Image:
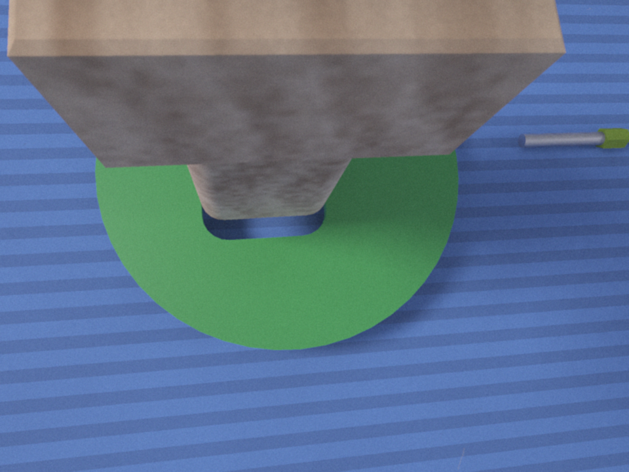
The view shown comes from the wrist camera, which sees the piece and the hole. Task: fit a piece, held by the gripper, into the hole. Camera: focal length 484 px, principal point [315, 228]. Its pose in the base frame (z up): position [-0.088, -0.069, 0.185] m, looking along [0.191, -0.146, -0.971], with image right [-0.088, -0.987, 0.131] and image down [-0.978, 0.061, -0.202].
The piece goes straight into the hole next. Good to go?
Yes. It's lined up and straight, so slide it straight in.

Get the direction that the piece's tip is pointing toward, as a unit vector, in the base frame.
[0.00, 0.00, -1.00]

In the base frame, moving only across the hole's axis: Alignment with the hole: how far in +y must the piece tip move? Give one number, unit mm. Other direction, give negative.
-0.7

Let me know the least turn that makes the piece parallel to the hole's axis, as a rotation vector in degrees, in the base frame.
[0, 0, 0]

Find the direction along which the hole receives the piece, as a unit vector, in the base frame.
[0.00, 0.00, -1.00]
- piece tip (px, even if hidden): [261, 158]
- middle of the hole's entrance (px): [262, 177]
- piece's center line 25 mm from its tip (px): [264, 126]
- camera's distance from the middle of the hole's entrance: 17.2 cm
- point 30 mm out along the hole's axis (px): [265, 146]
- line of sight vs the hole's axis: 18°
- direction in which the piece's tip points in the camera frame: [-0.13, 0.20, 0.97]
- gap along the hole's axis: 18.4 mm
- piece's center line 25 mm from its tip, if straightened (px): [264, 126]
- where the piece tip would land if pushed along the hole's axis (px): [260, 176]
